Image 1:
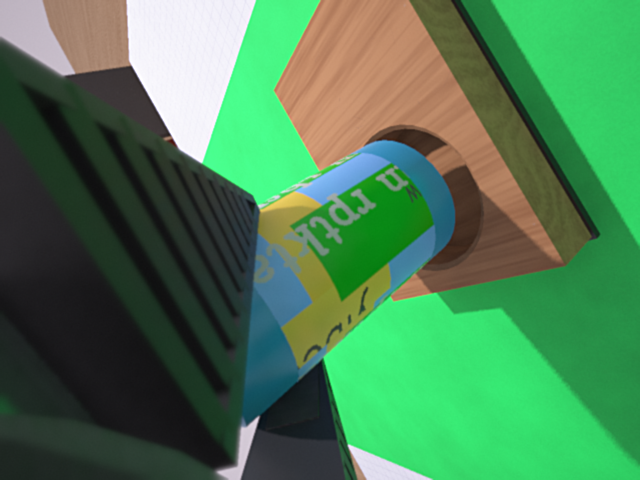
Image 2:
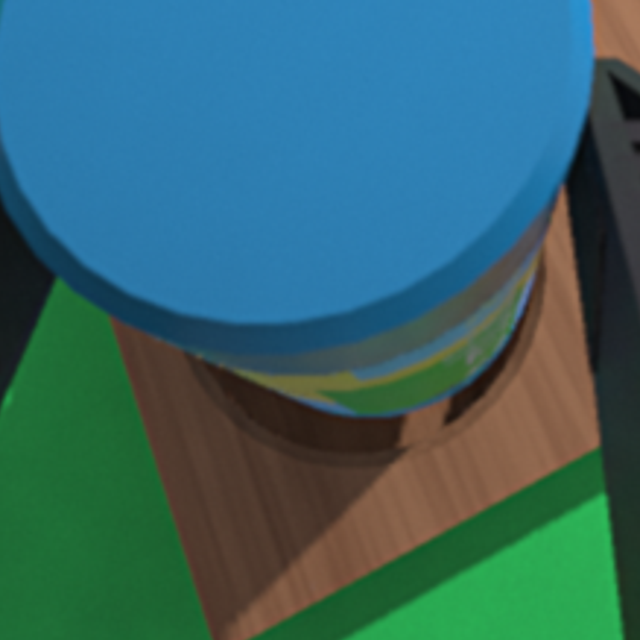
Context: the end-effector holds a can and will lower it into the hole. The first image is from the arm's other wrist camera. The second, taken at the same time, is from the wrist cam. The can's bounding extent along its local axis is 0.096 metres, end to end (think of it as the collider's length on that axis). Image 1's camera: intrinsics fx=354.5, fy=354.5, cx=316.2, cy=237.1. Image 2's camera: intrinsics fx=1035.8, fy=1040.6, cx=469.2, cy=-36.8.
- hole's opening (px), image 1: (409, 202)
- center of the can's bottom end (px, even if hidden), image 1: (399, 200)
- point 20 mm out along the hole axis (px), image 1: (376, 220)
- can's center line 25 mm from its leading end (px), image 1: (357, 229)
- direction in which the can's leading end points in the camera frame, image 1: [0.72, -0.49, 0.48]
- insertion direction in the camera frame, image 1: [0.76, -0.40, 0.52]
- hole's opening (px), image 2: (361, 260)
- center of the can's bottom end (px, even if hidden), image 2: (378, 249)
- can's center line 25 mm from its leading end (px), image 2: (364, 215)
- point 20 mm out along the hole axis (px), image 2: (362, 235)
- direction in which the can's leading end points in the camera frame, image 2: [0.00, 0.44, 0.90]
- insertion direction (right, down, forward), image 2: [-0.10, 0.44, 0.89]
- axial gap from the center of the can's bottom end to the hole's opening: 4 mm
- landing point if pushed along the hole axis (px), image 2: (377, 254)
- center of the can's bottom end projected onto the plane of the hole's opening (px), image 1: (406, 196)
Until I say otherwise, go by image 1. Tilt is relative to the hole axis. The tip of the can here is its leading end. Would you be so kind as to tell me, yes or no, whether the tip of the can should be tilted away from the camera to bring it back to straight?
Yes
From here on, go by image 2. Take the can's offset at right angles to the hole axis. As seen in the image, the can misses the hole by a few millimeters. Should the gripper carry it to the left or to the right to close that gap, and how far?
To the left, 3 mm
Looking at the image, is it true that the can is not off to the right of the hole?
No
